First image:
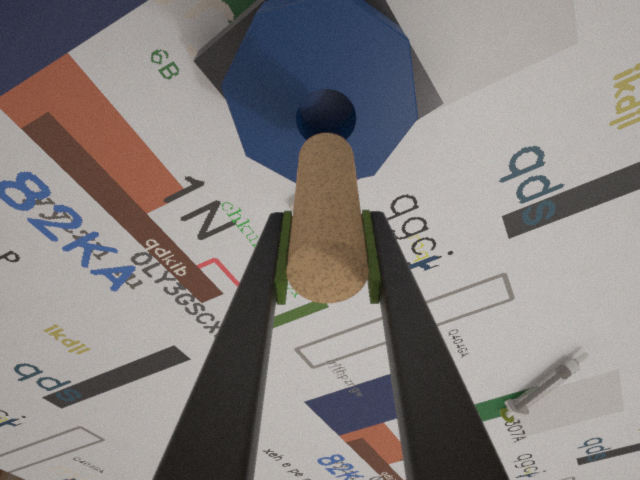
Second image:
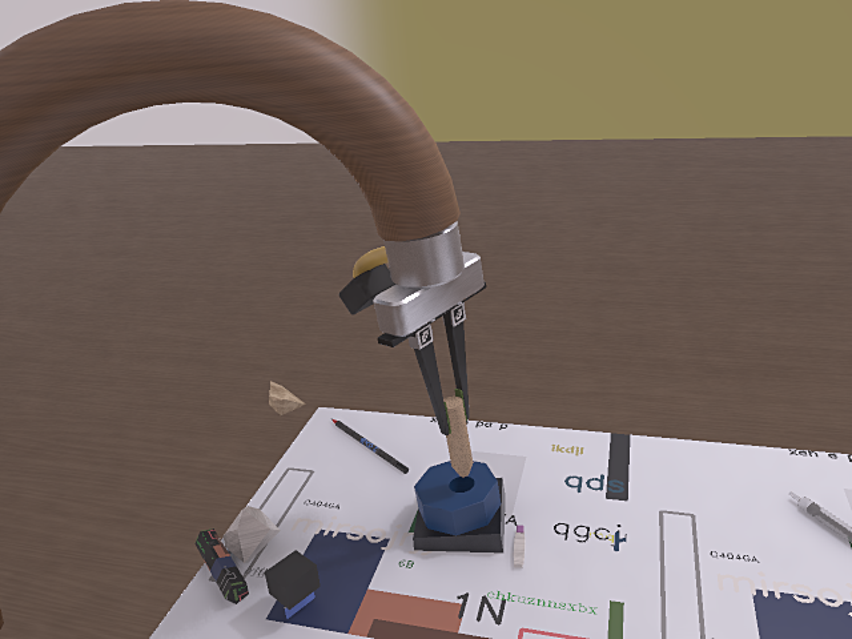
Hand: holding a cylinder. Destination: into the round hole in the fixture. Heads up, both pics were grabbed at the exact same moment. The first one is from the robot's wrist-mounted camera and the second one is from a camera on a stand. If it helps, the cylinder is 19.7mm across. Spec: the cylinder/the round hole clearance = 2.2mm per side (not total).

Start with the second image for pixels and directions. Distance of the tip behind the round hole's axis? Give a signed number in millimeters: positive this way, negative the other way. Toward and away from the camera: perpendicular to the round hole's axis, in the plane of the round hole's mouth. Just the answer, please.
-3.9

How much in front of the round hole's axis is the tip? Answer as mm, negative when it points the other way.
+3.9

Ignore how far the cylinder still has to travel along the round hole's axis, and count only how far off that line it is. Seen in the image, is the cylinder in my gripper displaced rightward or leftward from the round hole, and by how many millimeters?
Rightward, 3.7 mm
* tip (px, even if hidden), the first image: [326, 145]
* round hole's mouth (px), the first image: [326, 119]
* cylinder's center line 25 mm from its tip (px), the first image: [326, 176]
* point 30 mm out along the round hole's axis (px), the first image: [326, 150]
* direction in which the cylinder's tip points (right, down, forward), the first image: [0.01, -0.58, 0.82]
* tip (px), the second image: [464, 473]
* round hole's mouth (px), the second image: [461, 484]
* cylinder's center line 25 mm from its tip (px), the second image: [460, 451]
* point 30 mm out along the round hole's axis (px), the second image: [456, 457]
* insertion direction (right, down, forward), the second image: [0.17, 0.90, 0.40]
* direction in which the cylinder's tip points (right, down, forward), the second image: [0.17, 0.90, 0.40]
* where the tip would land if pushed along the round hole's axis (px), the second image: [466, 486]
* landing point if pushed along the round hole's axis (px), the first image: [326, 132]
